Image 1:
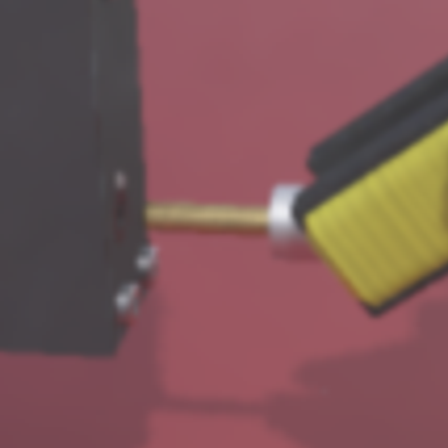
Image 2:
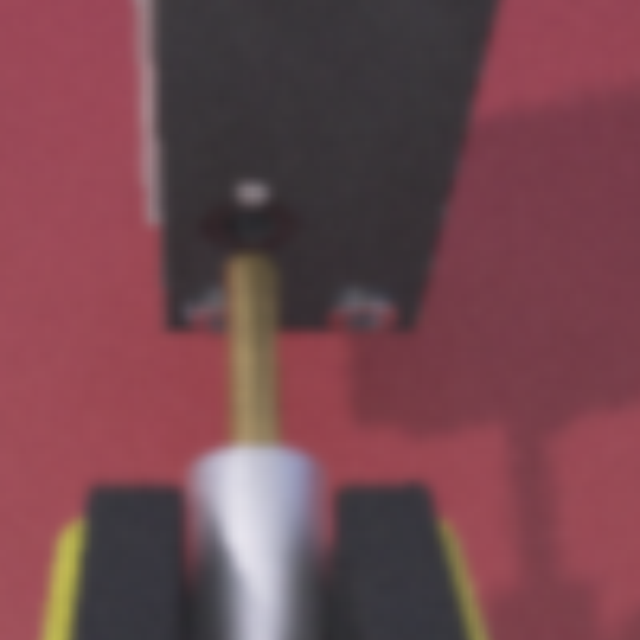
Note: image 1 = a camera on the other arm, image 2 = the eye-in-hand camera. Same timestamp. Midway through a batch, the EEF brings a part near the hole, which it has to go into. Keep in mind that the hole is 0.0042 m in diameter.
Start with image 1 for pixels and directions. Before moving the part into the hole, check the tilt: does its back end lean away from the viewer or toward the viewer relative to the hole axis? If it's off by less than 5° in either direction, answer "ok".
ok
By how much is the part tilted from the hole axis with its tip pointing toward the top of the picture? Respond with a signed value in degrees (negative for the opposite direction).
0.0
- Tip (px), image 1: (144, 216)
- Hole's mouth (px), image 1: (120, 215)
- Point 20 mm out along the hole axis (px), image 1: (265, 222)
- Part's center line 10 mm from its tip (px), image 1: (217, 219)
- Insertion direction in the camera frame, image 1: [-1.00, -0.05, 0.04]
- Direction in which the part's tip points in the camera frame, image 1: [-1.00, -0.05, 0.04]
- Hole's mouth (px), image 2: (249, 225)
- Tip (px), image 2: (251, 262)
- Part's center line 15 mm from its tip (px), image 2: (254, 437)
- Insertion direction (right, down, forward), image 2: [0.00, -0.83, 0.55]
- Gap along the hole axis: 3 mm
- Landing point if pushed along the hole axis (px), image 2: (250, 225)
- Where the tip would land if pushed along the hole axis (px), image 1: (120, 214)
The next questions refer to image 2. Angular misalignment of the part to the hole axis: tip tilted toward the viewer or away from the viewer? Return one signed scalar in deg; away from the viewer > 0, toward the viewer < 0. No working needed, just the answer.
0.0
